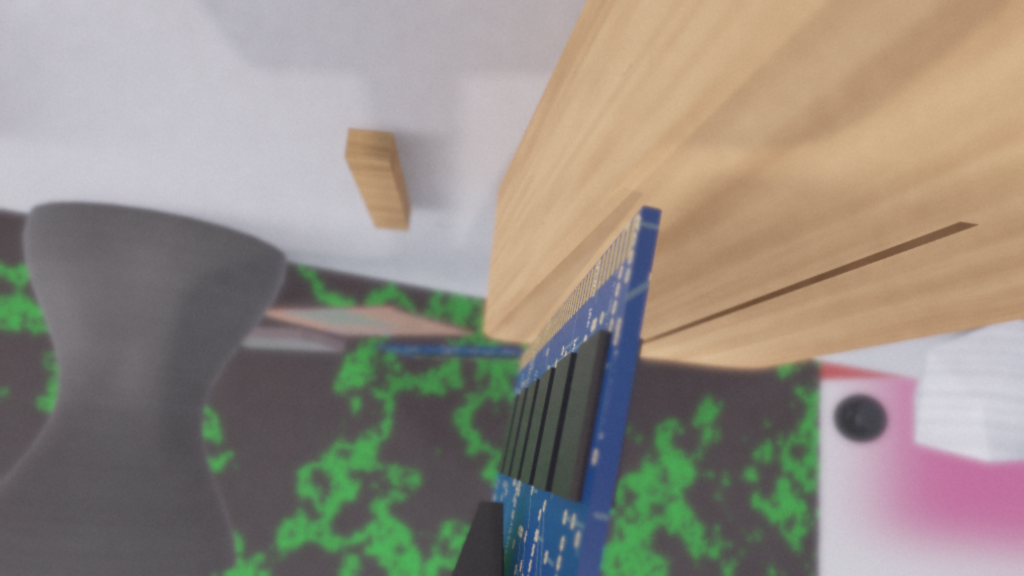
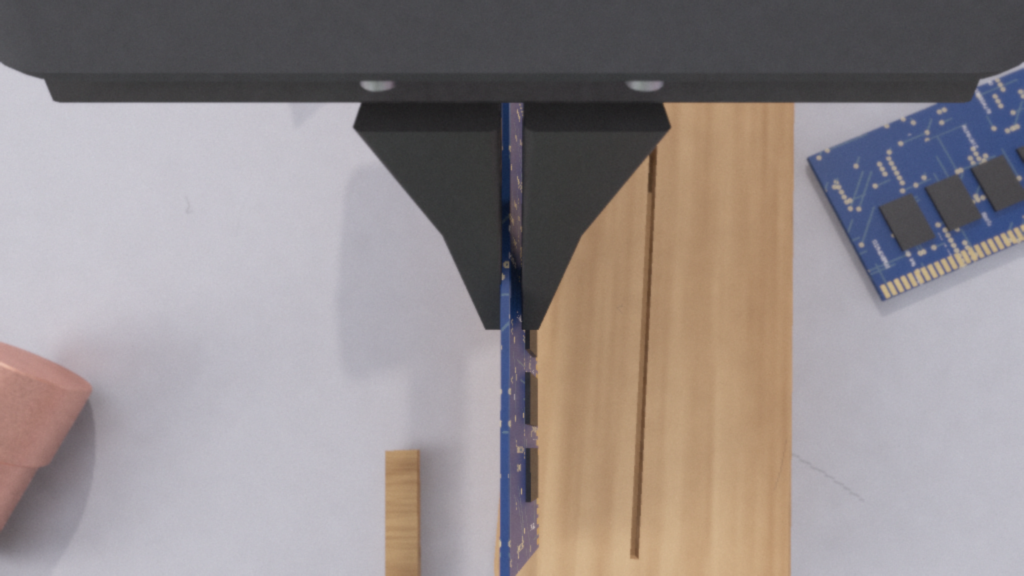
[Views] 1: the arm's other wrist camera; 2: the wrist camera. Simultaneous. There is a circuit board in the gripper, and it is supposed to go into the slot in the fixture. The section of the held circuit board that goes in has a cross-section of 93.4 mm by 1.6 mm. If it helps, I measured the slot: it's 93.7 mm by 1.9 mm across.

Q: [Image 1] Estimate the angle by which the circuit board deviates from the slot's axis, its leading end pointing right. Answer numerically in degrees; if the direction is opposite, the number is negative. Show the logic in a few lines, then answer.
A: Leading end at (562, 311)
30 mm back along its center line: (518, 532)
If it were straight, that would be at (544, 535)
The difference has a component of 24.4 px left
At about 7.59 px/mm, that's 24.4 / 7.59 = 3.2 mm
Its rear end leans asin(3.2 / 30) = 6° that way, so its leading end points right
Answer: 6

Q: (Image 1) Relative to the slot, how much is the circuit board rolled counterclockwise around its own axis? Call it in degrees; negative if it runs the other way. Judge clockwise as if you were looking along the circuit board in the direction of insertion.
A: 5

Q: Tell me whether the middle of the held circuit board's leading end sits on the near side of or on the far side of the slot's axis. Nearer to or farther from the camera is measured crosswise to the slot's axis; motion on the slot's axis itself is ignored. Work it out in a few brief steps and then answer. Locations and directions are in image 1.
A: Leading end at (562, 311), slot at (728, 311)
Gap along the axis ≈ 3.3 mm
Pushed straight in, it lands at (564, 288)
Its miss has a component of 13.0 px to the near side
Scale that way ≈ 1.45 px/mm
Offset = 13.0 / 1.45 = 9.0 mm
Answer: Near side

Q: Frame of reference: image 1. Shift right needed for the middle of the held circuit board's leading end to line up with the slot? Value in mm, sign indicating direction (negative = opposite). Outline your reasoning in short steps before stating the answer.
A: Leading end at (562, 311), slot at (728, 311)
Gap along the axis ≈ 3.3 mm
Pushed straight in, it lands at (564, 288)
Its miss has a component of 165.5 px left
Scale that way ≈ 7.08 px/mm
Offset = 165.5 / 7.08 = 23.4 mm
Answer: 23.4

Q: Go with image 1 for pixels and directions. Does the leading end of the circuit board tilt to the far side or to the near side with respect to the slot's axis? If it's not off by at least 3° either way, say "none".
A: none
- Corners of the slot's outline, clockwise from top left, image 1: (626, 346), (943, 228), (962, 230), (635, 347)
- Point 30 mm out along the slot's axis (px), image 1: (721, 524)
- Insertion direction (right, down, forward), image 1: [0.09, -0.97, 0.21]
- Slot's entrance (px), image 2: (644, 341)
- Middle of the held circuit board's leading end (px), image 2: (534, 326)
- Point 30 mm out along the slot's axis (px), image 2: (668, 320)
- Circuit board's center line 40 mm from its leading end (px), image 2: (508, 289)
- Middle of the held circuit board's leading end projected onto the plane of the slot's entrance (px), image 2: (533, 328)
